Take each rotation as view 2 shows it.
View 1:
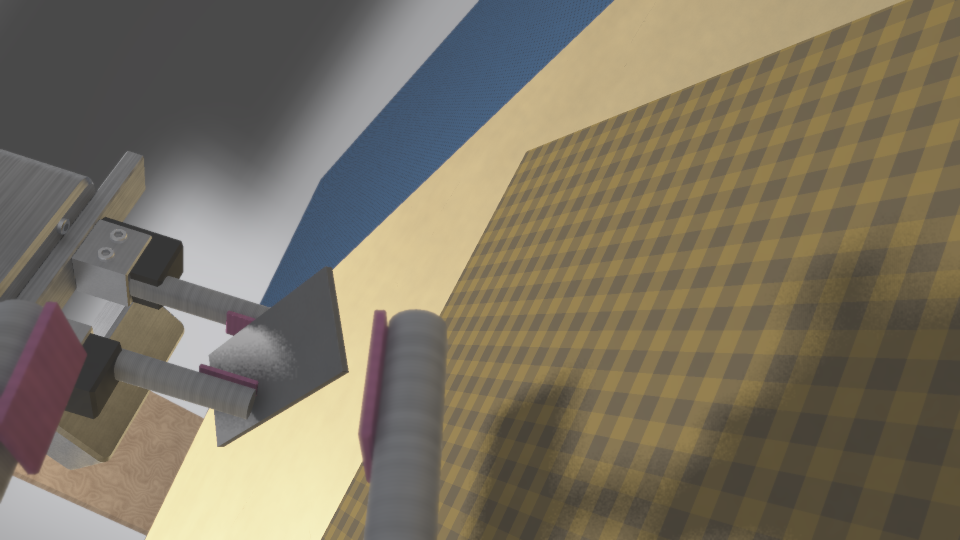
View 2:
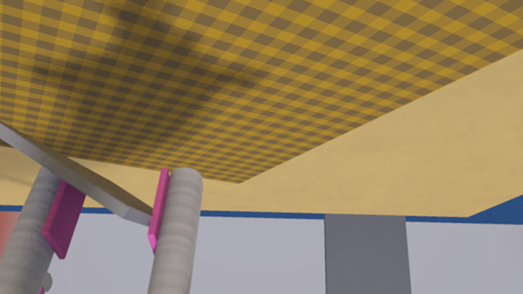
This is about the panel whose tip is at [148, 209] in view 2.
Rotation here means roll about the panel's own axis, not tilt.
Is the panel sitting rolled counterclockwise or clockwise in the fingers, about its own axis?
clockwise
